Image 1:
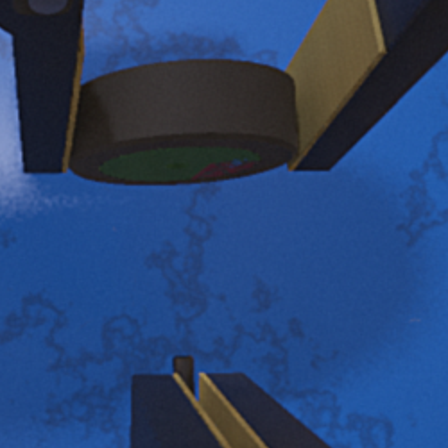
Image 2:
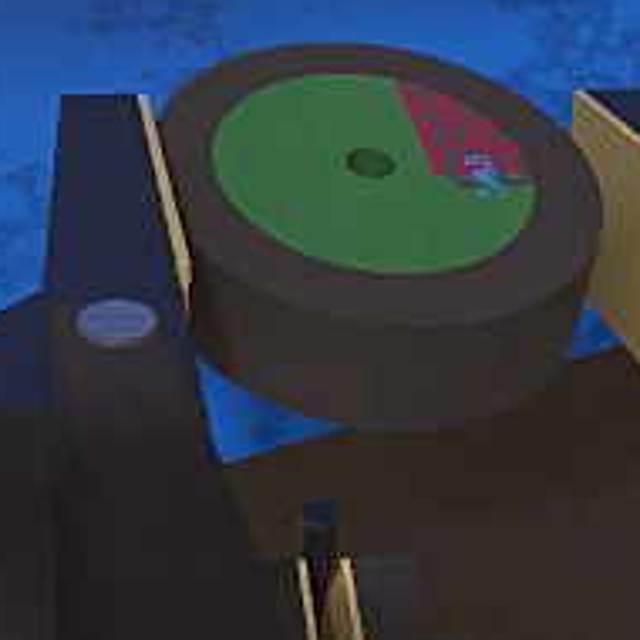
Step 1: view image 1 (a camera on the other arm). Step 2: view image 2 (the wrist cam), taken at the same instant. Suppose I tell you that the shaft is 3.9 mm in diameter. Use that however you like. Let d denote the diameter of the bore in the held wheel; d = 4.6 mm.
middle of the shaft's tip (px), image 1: [183, 355]
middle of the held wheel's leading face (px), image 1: [178, 165]
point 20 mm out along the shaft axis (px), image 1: [180, 245]
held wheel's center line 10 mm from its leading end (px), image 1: [176, 112]
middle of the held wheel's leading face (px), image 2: [355, 266]
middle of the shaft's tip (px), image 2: [320, 511]
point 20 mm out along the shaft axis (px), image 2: [339, 378]
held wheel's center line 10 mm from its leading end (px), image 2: [367, 184]
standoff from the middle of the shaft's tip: 34.8 mm
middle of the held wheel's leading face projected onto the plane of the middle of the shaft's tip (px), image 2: [319, 510]
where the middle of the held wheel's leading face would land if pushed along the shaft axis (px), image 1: [182, 355]
